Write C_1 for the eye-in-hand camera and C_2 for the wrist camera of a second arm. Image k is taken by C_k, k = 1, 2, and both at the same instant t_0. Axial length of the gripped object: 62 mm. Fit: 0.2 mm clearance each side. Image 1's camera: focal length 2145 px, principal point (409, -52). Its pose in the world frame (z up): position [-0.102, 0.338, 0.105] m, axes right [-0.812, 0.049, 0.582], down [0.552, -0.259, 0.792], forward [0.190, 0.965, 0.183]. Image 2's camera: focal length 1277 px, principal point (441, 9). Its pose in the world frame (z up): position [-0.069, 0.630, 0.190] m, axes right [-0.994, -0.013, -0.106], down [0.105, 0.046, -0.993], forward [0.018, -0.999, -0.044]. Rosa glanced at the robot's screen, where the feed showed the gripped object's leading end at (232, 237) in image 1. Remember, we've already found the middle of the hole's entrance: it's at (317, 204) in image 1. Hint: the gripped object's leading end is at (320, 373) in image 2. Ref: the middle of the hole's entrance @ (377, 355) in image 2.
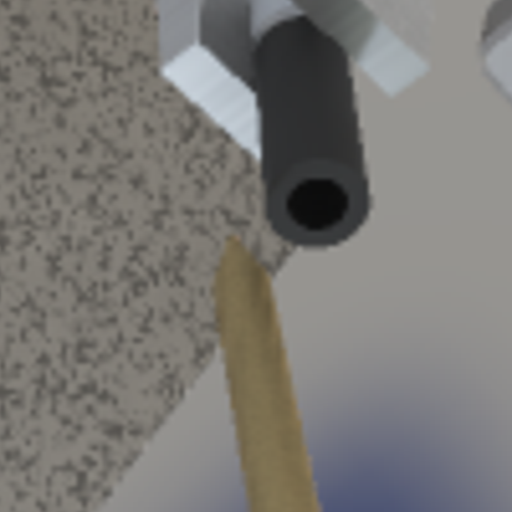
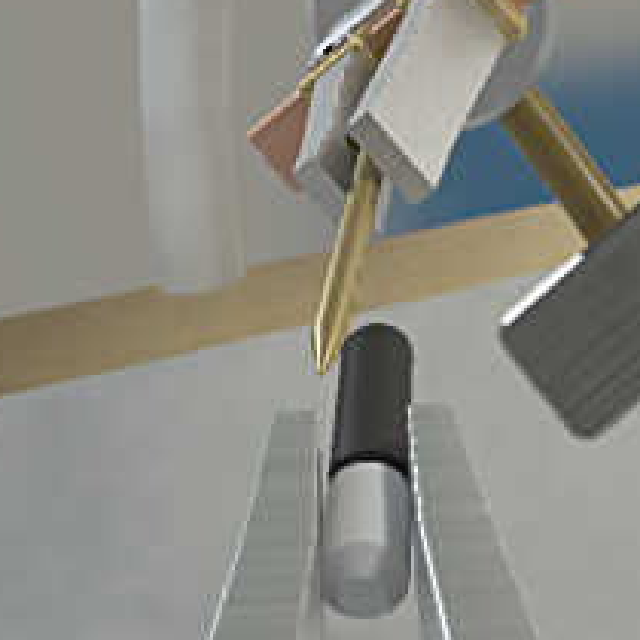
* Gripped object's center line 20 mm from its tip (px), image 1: (263, 401)
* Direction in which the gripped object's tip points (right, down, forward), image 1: [-0.18, -0.43, 0.88]
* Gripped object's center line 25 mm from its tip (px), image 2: (348, 258)
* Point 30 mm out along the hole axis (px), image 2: (385, 230)
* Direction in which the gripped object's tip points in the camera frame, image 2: [-0.06, 0.33, -0.94]
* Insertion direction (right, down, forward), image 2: [0.01, 0.30, -0.96]
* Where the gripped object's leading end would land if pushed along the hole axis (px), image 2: (320, 375)
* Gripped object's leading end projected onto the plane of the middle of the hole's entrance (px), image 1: (232, 235)

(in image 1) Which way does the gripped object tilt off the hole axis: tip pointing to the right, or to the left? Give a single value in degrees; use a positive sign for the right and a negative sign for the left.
-5

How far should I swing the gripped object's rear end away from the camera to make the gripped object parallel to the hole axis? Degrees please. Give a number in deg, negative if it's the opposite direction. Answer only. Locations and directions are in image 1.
1

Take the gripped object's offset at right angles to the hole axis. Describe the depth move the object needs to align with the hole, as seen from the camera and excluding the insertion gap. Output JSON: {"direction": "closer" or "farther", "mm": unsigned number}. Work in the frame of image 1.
{"direction": "closer", "mm": 2}
